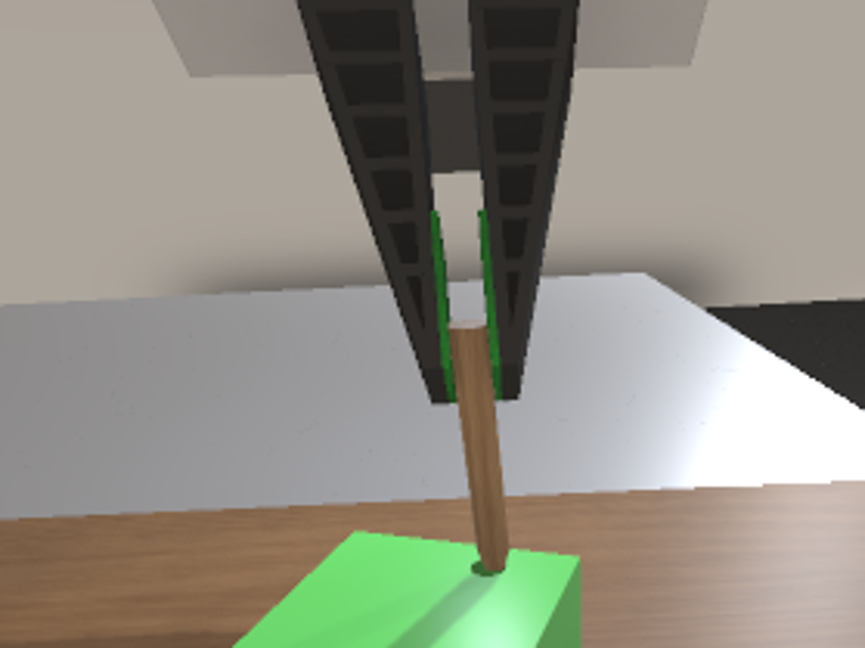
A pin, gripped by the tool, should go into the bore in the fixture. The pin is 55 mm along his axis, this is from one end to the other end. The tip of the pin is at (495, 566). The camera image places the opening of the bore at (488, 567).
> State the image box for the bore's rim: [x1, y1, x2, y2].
[470, 558, 506, 576]
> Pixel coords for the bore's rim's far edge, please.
(487, 558)
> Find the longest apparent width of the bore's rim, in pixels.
36
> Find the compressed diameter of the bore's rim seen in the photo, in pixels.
18
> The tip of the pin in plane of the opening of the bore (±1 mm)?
Yes
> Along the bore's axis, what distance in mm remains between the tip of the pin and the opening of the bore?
0 mm
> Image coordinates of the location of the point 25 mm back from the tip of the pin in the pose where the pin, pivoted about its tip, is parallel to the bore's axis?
(487, 466)
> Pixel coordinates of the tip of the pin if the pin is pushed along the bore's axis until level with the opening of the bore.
(495, 567)
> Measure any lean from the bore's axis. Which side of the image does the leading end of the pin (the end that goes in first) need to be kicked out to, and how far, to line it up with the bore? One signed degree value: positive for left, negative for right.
2°
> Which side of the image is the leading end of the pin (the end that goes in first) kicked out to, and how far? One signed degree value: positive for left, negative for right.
-2°
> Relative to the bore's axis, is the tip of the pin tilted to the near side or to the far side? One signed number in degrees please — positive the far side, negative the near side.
0
